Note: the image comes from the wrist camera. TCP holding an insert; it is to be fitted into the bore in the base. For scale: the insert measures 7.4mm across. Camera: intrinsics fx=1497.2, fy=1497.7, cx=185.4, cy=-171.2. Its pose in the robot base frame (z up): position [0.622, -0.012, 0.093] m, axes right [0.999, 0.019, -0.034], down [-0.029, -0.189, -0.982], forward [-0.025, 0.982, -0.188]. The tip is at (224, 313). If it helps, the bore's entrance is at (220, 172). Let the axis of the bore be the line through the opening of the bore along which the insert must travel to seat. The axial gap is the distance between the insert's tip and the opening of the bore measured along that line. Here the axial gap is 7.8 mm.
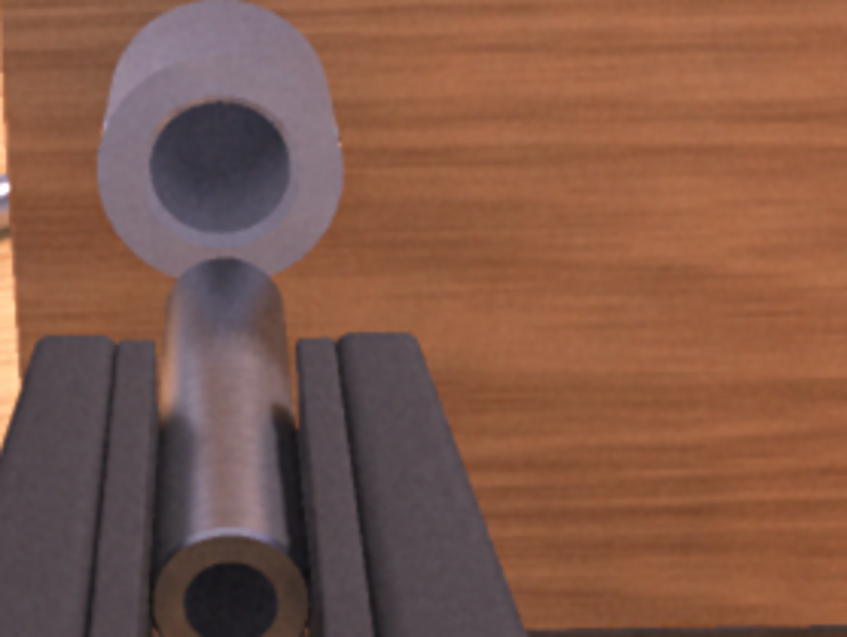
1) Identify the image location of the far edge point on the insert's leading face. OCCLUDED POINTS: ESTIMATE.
(225, 368)
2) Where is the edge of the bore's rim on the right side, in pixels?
(291, 171)
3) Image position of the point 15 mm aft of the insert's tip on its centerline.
(227, 460)
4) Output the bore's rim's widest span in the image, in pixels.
142
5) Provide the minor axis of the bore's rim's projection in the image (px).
132
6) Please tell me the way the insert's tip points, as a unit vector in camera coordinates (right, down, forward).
[0.01, -0.19, 0.98]
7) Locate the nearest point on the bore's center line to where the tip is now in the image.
(220, 225)
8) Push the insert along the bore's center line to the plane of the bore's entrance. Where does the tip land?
(223, 254)
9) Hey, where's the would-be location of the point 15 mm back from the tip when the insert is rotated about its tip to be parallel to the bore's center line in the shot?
(226, 461)
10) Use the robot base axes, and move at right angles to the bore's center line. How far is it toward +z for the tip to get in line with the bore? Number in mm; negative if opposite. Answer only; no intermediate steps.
+6
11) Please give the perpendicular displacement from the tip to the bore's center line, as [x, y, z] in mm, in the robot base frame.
[-0.1, 0.0, 5.8]
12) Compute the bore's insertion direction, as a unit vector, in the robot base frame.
[0.00, 1.00, 0.00]
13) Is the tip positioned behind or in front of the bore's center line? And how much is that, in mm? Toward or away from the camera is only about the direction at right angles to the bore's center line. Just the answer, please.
6 mm behind
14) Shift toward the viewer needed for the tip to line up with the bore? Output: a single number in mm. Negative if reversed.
+6
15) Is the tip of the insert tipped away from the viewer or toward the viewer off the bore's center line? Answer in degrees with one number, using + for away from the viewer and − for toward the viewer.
0
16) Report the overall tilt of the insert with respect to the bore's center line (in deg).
0
